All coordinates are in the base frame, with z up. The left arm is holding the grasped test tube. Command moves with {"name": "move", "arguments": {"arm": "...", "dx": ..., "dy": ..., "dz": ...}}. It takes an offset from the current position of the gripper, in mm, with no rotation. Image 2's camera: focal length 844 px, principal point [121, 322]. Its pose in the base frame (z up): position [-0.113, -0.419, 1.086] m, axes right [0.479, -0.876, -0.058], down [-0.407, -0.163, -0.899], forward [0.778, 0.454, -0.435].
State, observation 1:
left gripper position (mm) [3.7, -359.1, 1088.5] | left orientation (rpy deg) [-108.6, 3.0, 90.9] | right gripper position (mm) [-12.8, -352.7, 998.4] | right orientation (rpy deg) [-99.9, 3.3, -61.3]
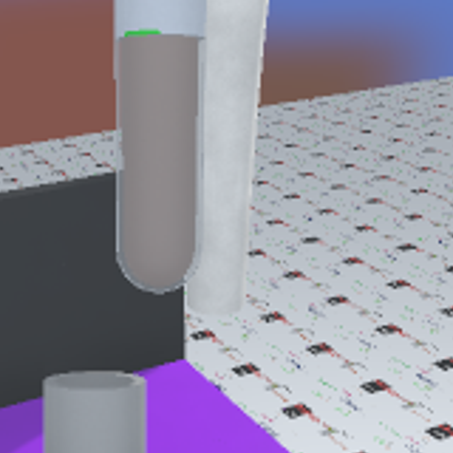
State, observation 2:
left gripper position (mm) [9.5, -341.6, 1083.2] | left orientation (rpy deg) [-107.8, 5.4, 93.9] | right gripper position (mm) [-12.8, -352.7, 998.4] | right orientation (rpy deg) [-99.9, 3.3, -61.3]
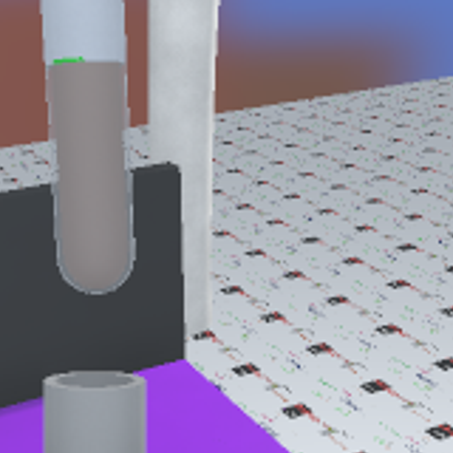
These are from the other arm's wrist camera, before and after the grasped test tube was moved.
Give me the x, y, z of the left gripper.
[9.5, -341.6, 1083.2]

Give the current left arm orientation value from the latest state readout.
[-107.8, 5.4, 93.9]
